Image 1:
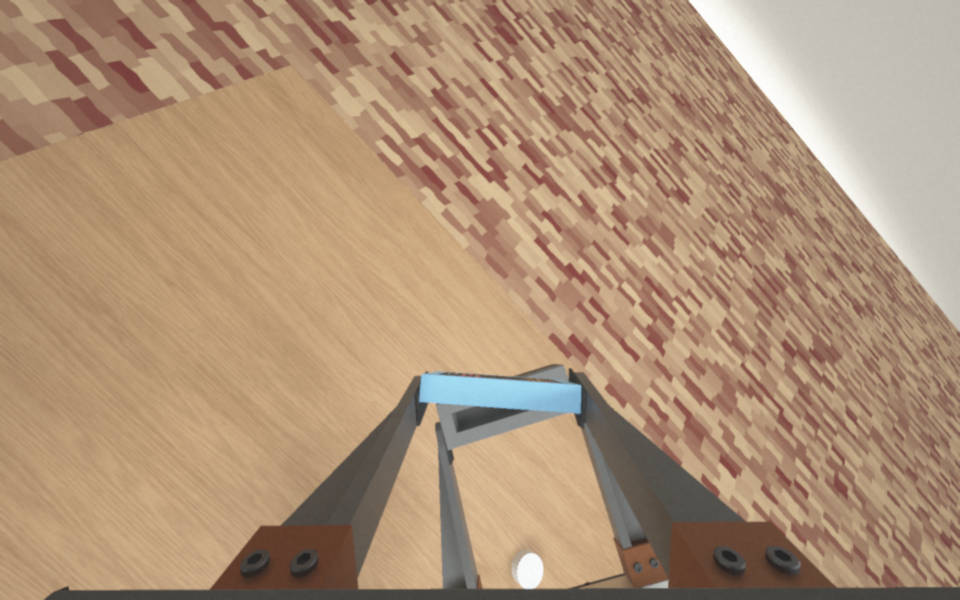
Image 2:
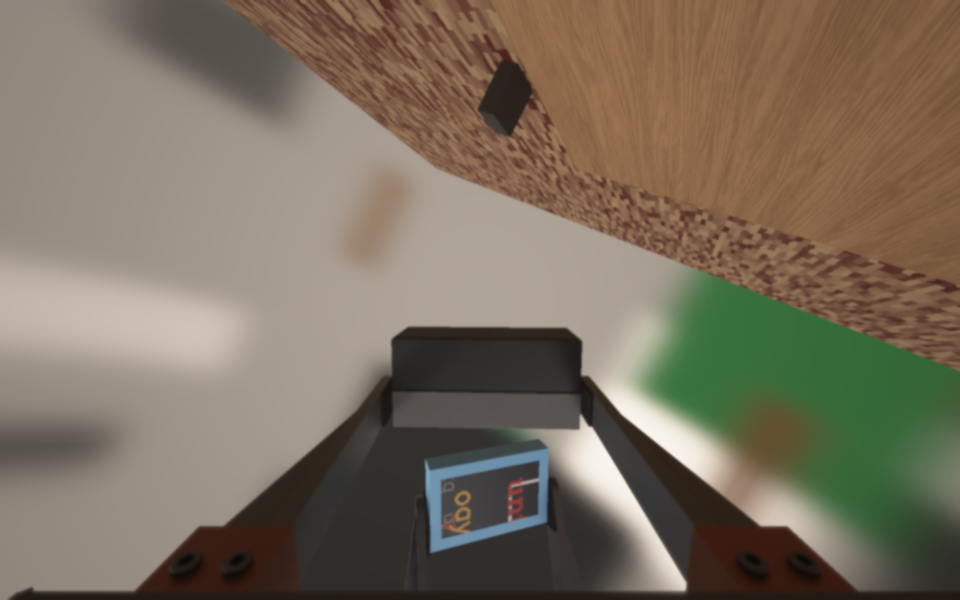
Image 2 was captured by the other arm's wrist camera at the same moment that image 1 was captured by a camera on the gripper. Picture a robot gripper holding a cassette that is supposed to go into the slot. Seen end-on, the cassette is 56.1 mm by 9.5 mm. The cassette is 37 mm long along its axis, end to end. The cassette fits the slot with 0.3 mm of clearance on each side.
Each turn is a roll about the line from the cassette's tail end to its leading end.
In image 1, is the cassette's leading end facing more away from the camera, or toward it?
away
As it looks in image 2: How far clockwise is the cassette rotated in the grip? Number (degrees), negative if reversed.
-5.1
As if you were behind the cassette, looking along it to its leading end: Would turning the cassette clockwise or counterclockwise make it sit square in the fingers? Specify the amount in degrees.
5.1° counterclockwise
